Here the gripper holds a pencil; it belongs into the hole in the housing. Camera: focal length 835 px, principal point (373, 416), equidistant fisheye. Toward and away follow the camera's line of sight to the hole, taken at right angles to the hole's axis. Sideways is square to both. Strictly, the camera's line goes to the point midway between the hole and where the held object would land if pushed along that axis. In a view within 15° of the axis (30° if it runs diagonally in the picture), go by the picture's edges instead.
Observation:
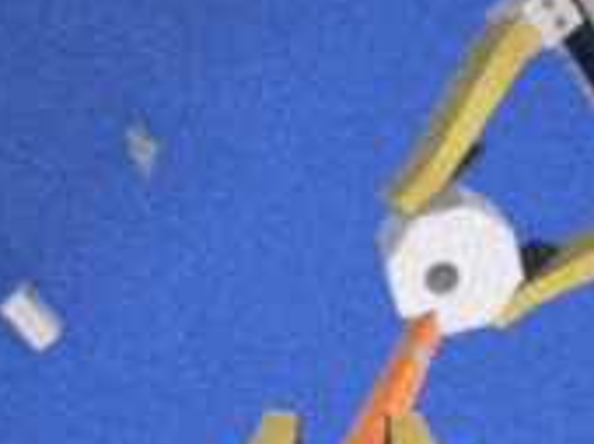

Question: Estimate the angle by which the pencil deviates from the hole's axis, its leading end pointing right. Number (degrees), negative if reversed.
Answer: 14
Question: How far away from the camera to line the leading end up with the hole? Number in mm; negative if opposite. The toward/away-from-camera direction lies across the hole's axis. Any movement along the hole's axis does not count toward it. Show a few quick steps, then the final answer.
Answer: Leading end at (432, 311), hole at (442, 278)
Gap along the axis ≈ 29.0 mm
Pushed straight in, it lands at (418, 273)
Its miss has a component of 13.3 px towards the camera
Scale that way ≈ 2.82 px/mm
Offset = 13.3 / 2.82 = 4.7 mm
Final answer: 4.7
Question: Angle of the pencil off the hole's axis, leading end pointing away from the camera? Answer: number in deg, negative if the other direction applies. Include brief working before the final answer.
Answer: Leading end at (432, 311)
50 mm back along its center line: (401, 377)
If it were straight, that would be at (464, 398)
The difference has a component of 37.2 px towards the camera
At about 3.59 px/mm, that's 37.2 / 3.59 = 10.4 mm
Its rear end leans asin(10.4 / 50) = 12° that way, so its leading end points away from the camera
Final answer: 12
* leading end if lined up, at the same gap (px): (458, 316)
